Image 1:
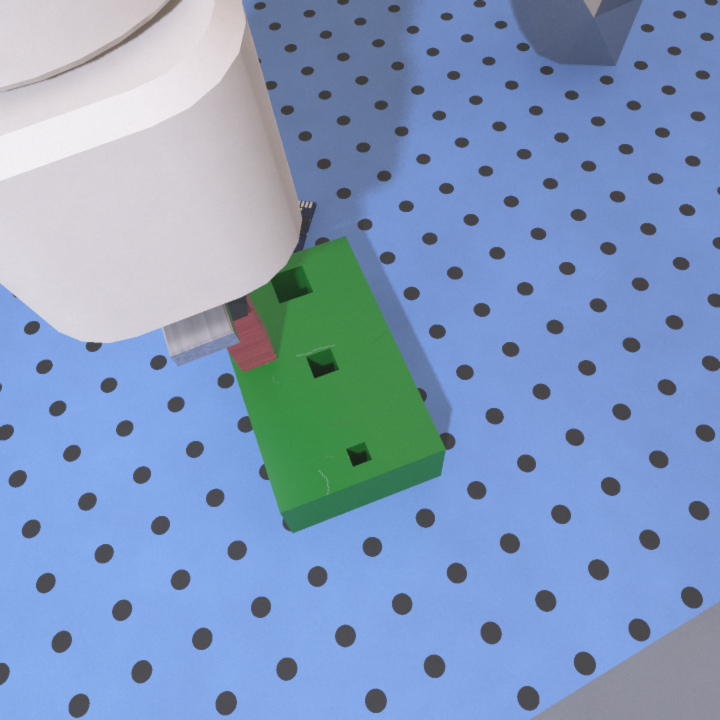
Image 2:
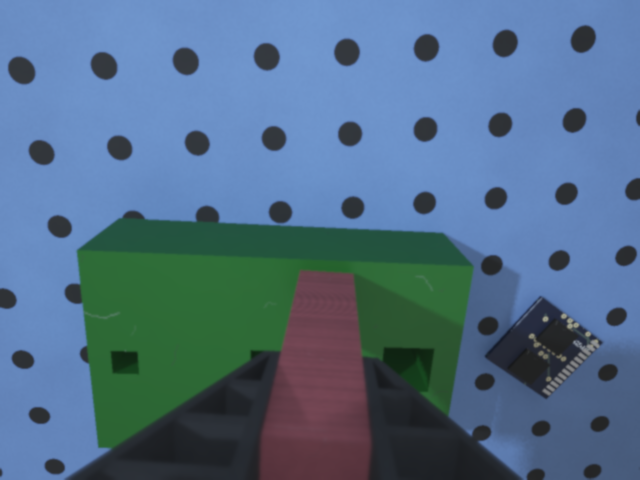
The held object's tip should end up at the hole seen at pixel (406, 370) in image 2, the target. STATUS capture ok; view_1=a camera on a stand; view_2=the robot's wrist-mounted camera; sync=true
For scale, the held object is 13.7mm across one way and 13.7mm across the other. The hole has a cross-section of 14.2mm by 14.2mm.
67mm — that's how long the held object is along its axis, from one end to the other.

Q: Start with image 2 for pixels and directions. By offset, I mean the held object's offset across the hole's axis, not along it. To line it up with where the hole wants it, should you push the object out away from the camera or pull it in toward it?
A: Push out
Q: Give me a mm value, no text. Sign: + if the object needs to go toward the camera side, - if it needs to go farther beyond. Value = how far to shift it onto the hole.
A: -28.6
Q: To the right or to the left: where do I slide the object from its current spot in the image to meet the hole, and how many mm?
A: To the right, 16.4 mm
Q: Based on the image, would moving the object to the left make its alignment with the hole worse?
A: Yes
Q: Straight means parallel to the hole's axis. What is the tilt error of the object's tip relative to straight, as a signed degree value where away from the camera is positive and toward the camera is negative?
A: +4.7°
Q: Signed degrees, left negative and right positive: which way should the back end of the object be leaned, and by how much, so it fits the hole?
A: +2.8°
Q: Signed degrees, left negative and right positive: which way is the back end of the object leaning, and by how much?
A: -2.8°
